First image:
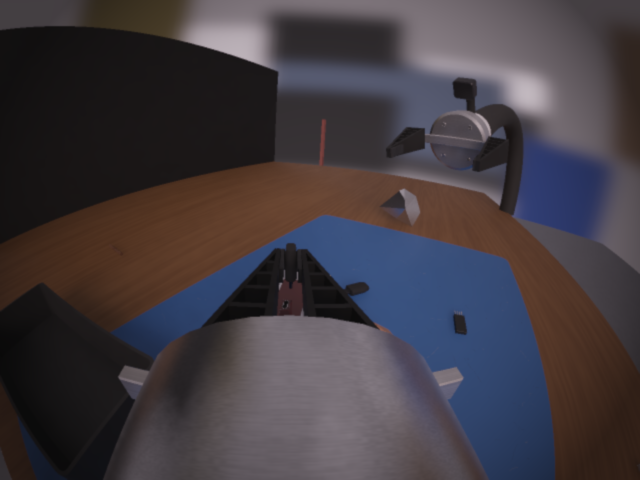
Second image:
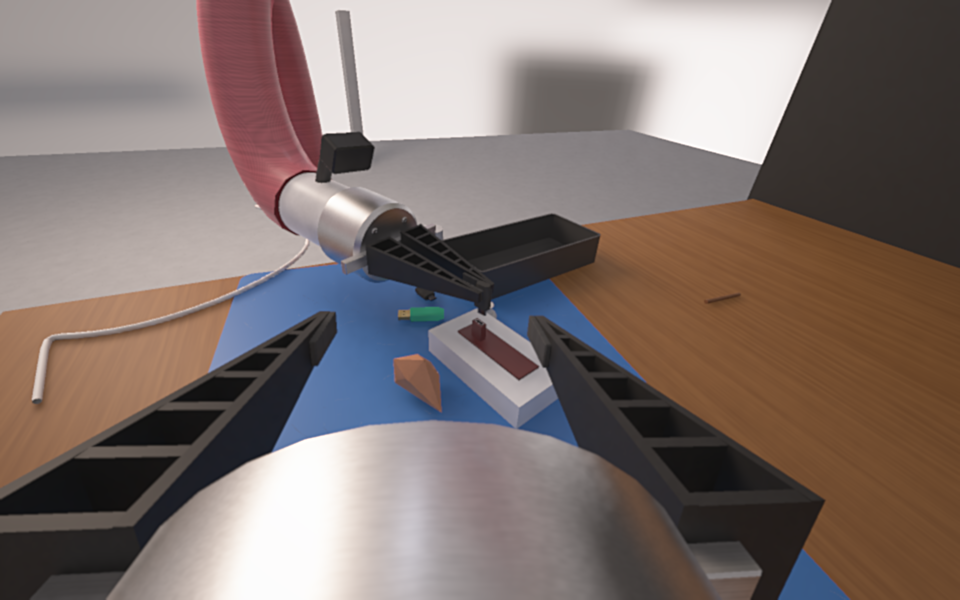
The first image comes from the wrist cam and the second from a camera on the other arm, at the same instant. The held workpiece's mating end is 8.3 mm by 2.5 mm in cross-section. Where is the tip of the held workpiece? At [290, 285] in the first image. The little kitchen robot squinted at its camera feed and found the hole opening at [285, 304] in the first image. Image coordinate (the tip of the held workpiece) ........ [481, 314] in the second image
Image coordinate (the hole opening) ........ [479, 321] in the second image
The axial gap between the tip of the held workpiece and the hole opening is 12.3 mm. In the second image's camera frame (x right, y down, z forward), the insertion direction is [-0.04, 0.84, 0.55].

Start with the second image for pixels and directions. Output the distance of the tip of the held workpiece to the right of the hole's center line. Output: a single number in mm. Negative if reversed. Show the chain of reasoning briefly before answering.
Tip at [481, 314], hole at [479, 321]
Gap along the axis ≈ 12.3 mm
Pushed straight in, it lands at [481, 326]
Its miss has a component of 2.2 px to the right
Scale that way ≈ 1.2 px/mm
Offset = 2.2 / 1.2 = 1.8 mm
Final answer: 1.8
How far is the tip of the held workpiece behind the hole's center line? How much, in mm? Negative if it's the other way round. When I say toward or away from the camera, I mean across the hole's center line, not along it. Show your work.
The second image: tip at [481, 314], hole at [479, 321]
The first image: tip at [290, 285], hole at [285, 304]
Let g be the gap along the axis, d the offset away from the second image's camera, and s the offset to the right in the second image
s ≈ 1.8 mm
In the second image it looks 6.5 mm out along the axis: 0.81 g + 0.59 d = 6.5
In the first image it looks 12.5 mm out along the axis: 0.79 g - 0.35 d + 0.51 s = 12.5
Solving: g = 12.2 mm, d = -5.7 mm
Final answer: -5.7
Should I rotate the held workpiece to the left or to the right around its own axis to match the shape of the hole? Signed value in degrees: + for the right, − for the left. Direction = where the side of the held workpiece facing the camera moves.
-11
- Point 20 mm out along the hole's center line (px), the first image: [285, 279]
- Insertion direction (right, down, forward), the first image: [-0.06, 0.92, 0.39]
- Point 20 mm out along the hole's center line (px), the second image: [480, 302]
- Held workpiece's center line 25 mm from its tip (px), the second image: [483, 287]
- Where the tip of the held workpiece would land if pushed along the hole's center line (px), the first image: [290, 300]
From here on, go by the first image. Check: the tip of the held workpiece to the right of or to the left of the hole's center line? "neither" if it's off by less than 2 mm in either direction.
Right
